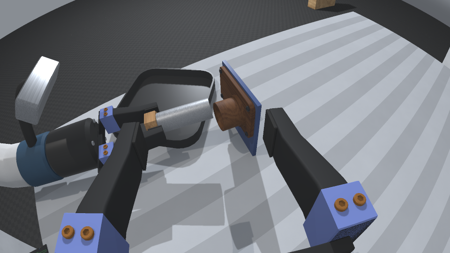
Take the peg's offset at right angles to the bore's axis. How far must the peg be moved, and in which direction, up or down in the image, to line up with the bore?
11.8 mm down
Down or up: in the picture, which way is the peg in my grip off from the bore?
up
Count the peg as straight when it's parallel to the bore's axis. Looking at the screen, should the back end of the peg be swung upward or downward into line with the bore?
downward
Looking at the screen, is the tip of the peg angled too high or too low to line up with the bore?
Too low
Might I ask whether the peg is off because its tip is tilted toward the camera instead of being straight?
Yes
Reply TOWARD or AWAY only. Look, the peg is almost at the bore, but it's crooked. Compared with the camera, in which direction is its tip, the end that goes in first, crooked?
TOWARD
